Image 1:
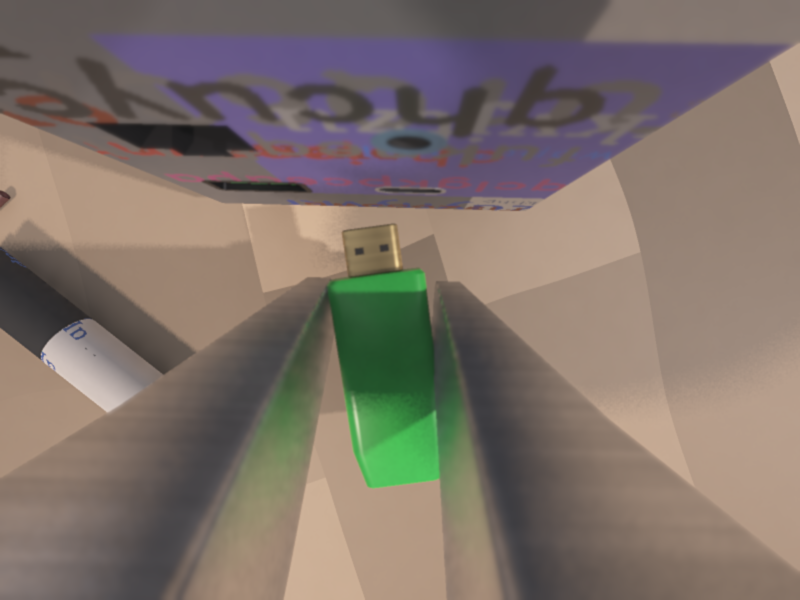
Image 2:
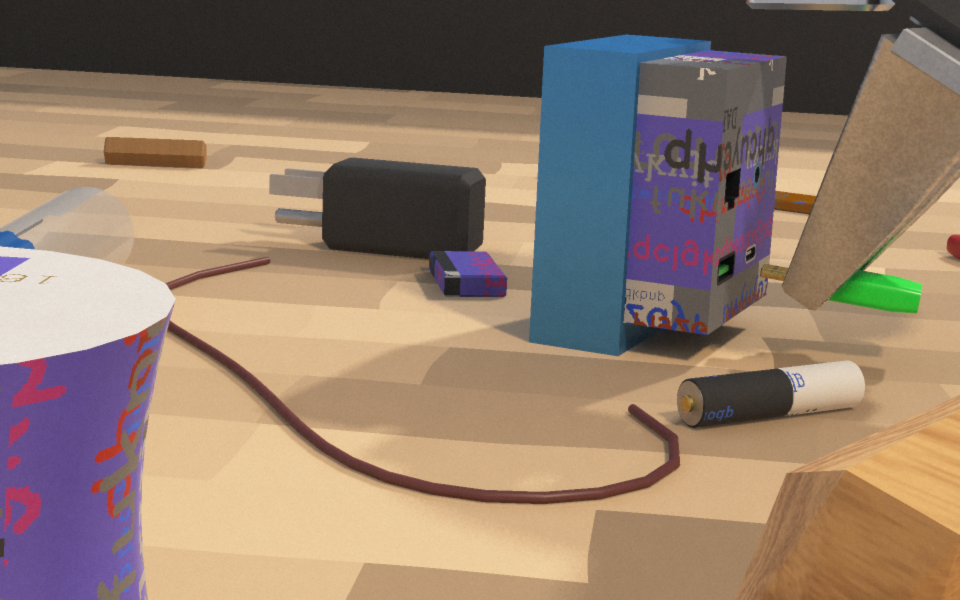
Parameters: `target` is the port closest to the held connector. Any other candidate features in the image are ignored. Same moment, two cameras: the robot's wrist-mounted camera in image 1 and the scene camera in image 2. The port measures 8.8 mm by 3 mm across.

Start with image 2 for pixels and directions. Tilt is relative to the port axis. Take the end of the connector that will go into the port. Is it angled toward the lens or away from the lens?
Toward the lens

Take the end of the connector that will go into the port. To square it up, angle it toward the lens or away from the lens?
Away from the lens

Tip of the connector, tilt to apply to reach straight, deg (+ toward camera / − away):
-10.1°

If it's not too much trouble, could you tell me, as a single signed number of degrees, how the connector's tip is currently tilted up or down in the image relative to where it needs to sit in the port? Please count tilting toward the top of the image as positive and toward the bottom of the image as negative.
+2.9°

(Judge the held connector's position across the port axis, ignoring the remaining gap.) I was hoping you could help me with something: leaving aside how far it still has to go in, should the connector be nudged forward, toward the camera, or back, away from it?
back

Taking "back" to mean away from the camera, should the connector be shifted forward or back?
back

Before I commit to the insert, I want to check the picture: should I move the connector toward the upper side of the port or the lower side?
Move it toward the upper side in the picture.
